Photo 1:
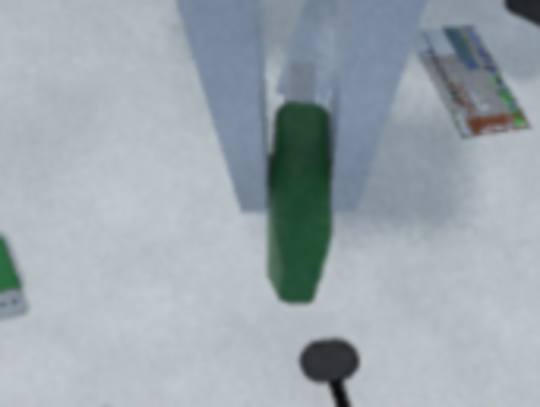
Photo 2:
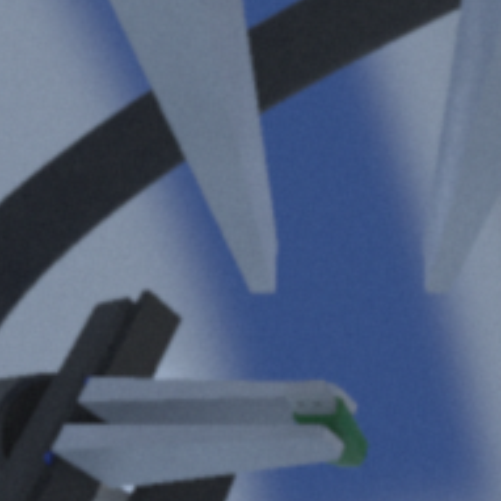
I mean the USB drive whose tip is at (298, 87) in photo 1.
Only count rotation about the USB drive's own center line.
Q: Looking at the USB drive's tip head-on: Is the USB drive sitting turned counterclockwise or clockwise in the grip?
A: Counterclockwise
